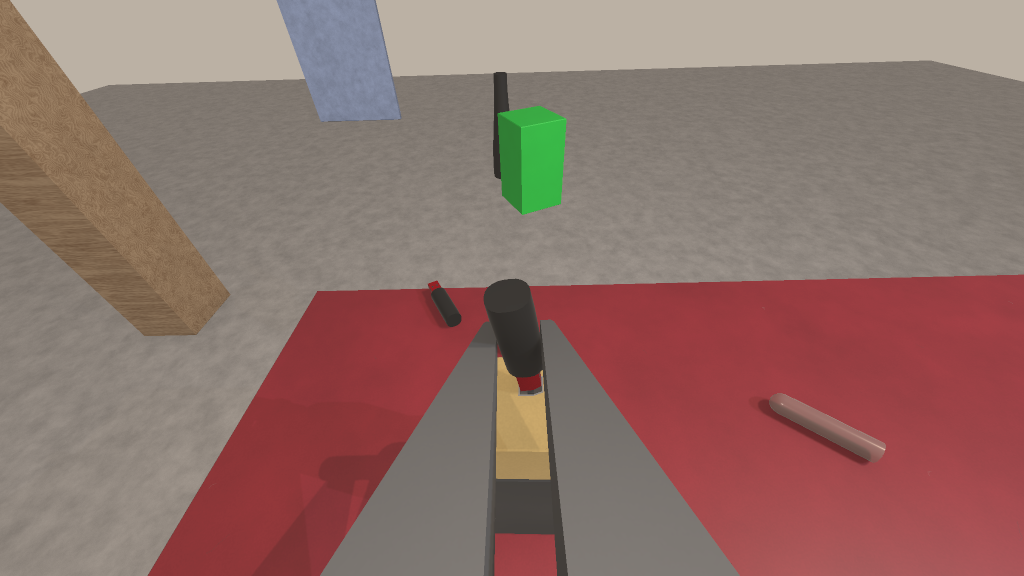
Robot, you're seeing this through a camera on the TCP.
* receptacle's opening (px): [530, 384]
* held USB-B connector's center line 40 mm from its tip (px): [510, 307]
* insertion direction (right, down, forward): [0.02, 0.74, 0.67]
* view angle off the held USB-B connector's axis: 29°
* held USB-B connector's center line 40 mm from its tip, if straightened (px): [531, 295]
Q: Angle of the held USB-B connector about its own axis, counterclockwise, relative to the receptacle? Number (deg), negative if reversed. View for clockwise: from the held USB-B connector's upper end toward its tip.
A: 2
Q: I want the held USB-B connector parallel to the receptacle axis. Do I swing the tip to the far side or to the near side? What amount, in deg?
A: near side, 6°
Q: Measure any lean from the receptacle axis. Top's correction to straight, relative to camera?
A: 6° away from the camera.
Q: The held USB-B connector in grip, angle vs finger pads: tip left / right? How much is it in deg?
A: right, 8°
